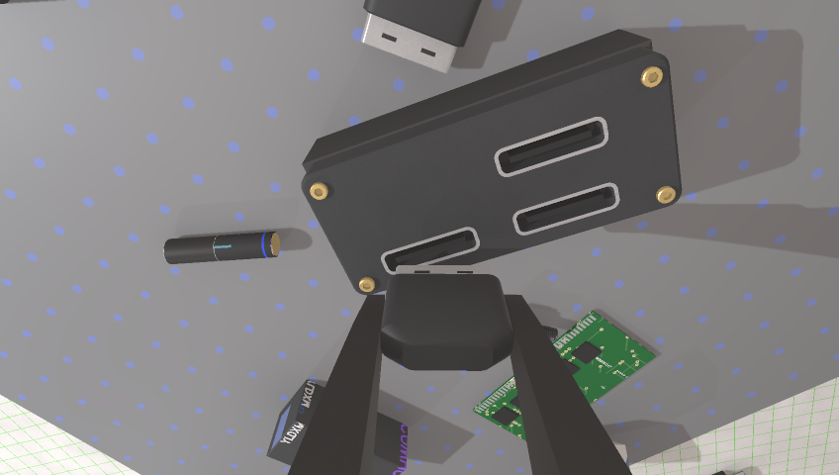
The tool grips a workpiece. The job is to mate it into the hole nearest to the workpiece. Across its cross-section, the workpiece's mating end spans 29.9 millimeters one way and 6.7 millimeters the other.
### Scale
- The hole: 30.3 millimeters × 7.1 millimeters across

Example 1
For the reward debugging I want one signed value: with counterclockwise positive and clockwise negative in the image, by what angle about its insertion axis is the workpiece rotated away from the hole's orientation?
-20°

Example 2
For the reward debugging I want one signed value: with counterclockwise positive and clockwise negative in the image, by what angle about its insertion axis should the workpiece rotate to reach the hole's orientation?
20°

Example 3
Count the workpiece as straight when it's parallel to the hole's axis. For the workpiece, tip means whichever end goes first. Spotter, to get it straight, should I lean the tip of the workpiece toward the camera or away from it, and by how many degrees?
Toward the camera, 4°

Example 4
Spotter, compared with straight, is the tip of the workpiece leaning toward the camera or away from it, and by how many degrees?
Away from the camera, 4°

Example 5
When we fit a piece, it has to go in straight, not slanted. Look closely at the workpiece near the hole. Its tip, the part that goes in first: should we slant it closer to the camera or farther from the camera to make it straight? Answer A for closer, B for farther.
A

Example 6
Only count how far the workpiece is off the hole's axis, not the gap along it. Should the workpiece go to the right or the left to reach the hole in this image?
The left

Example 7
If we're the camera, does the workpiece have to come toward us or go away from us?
toward us
